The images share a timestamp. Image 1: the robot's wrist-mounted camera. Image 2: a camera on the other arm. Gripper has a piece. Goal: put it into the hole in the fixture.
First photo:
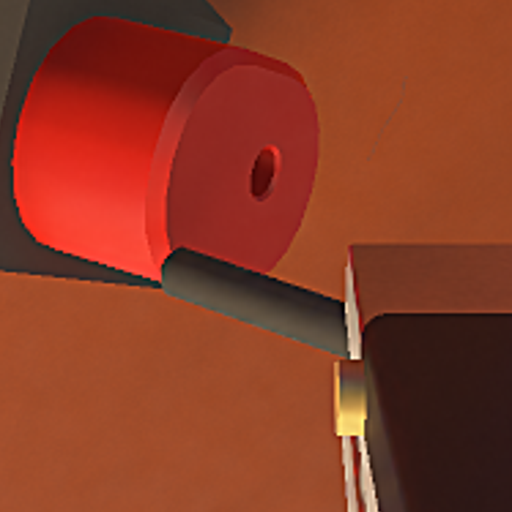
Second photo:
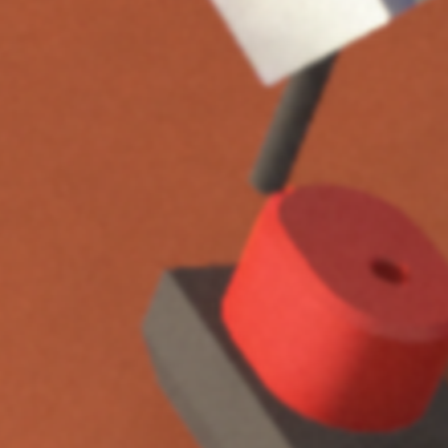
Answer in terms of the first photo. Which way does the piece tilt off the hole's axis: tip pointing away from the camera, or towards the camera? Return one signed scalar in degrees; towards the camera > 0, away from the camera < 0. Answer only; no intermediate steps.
0.9
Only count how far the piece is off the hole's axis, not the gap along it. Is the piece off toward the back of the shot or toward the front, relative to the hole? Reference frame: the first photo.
Toward the front
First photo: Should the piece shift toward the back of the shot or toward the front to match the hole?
Toward the back
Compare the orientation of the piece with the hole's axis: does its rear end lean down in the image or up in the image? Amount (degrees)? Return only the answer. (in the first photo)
1.9° down
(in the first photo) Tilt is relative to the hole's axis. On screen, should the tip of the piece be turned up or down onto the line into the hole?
down
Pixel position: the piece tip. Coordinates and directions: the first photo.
[169, 268]
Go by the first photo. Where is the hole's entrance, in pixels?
[265, 173]
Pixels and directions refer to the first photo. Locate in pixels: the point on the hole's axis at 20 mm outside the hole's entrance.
[451, 223]
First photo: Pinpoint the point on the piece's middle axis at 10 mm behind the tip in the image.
[263, 301]
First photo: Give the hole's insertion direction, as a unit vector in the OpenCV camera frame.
[-0.84, -0.29, 0.46]
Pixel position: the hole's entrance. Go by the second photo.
[389, 270]
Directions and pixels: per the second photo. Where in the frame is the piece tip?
[265, 188]
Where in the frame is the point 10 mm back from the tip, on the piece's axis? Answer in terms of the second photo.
[290, 124]
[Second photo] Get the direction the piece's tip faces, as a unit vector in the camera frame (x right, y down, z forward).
[-0.39, 0.78, 0.50]
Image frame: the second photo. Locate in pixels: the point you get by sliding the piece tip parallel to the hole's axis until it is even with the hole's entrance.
[261, 196]
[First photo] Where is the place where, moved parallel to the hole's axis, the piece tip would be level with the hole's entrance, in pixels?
[157, 264]
